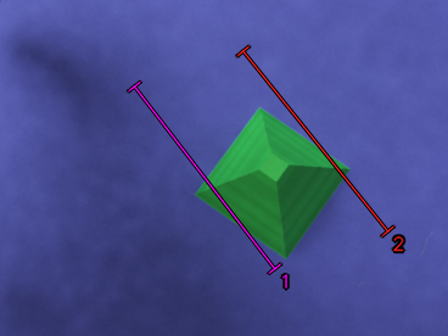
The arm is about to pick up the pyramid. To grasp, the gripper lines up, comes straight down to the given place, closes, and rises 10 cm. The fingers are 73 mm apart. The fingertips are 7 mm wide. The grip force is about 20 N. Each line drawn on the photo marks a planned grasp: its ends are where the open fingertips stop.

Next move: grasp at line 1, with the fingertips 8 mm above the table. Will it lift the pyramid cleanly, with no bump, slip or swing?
No
